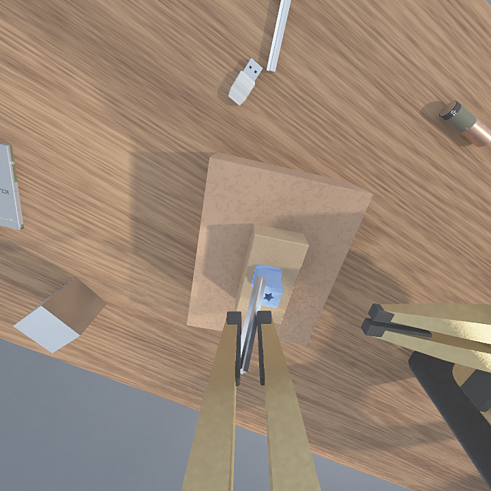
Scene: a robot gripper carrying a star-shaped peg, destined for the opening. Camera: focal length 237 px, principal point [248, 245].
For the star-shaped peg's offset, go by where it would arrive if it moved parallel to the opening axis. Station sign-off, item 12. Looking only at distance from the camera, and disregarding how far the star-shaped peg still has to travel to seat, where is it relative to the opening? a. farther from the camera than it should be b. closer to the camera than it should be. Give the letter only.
b
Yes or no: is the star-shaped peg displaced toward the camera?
Yes
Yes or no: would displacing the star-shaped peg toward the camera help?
No
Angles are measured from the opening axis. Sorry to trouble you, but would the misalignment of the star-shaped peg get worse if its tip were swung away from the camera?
No
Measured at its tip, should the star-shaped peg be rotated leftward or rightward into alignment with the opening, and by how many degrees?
Leftward, 13°
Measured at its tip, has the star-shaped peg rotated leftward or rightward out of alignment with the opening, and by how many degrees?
Rightward, 13°
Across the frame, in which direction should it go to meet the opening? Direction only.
right
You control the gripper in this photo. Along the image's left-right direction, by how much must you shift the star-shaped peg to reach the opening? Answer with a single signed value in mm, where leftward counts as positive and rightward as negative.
-4.4 mm
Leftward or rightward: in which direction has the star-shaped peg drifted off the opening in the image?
Leftward
